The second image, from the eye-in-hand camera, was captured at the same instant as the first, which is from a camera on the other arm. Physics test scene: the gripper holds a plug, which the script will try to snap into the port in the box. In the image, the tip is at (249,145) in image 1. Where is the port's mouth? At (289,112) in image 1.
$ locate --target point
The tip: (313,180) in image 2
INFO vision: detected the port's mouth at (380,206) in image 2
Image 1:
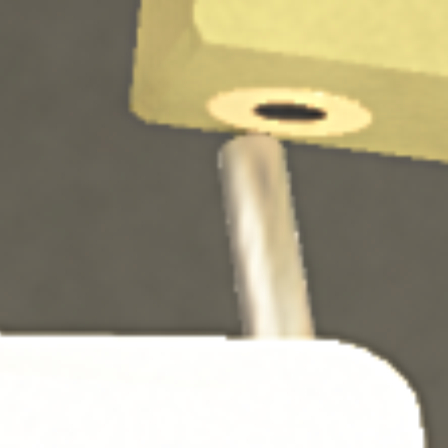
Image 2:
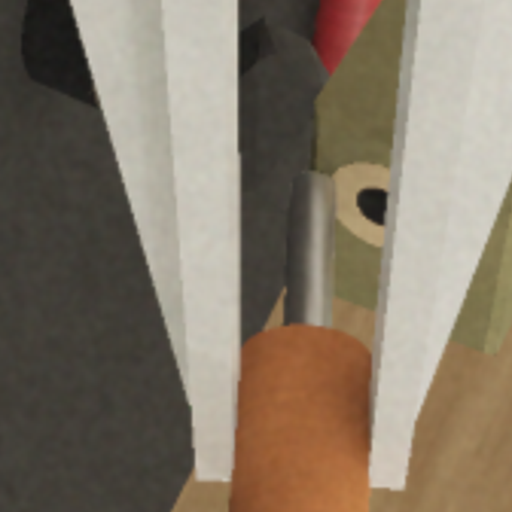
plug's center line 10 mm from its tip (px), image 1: (271,286)
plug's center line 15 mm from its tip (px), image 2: (307,329)
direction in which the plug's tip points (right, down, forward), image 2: [0.05, -0.87, 0.49]
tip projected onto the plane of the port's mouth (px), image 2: (317,175)
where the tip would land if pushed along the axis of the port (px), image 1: (250,134)
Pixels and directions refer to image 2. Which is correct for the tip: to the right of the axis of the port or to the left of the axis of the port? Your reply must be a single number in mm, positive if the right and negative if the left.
-5.9
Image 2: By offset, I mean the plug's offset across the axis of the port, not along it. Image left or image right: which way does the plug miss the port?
Image left
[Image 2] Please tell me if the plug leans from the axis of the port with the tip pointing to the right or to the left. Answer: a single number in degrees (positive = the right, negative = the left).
-24
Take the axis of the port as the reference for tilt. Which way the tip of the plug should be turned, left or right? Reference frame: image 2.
It should be turned to the right.
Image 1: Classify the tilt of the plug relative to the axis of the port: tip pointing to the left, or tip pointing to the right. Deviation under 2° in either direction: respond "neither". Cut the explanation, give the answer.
left
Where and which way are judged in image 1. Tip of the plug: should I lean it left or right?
Right.
